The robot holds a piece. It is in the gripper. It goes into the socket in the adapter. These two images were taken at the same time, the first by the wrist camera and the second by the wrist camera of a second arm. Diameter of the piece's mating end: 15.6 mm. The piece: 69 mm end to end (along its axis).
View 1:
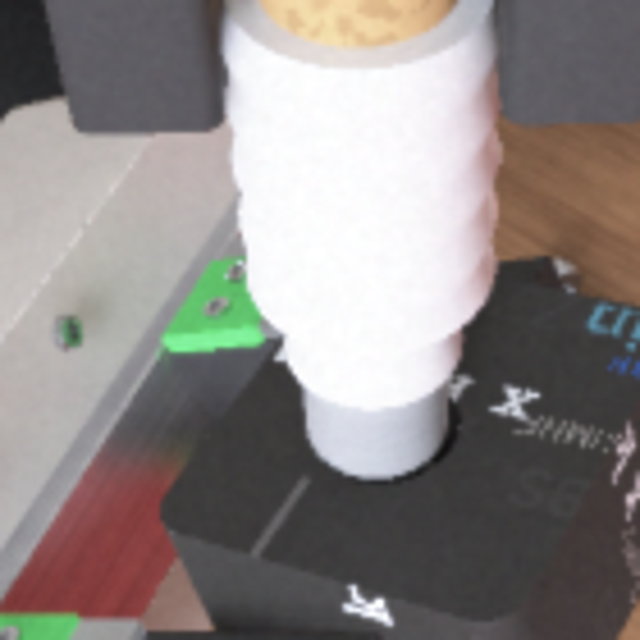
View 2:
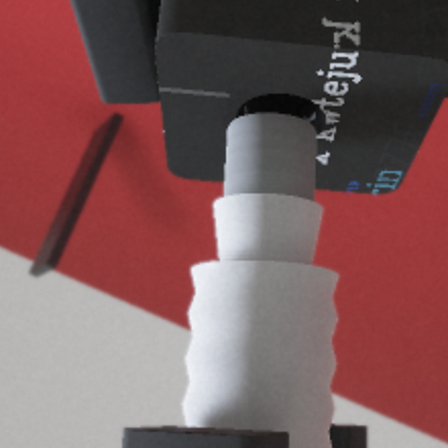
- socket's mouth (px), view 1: (391, 430)
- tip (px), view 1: (377, 425)
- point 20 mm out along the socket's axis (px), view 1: (351, 299)
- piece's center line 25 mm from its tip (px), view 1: (370, 266)
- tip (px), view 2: (272, 128)
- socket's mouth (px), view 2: (281, 120)
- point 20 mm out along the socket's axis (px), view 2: (277, 221)
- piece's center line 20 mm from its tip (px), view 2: (267, 240)
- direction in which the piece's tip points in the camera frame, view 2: [0.03, -0.98, 0.19]
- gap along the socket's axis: 2.3 mm
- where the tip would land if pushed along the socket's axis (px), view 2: (273, 117)
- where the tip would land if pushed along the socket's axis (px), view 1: (381, 439)
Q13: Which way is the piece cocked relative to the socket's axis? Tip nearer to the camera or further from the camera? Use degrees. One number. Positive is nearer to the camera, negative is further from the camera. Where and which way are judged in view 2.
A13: 12
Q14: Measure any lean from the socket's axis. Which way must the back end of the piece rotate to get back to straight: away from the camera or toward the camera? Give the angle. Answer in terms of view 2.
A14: Toward the camera, 12°
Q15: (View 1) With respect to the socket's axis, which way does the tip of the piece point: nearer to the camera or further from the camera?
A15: further
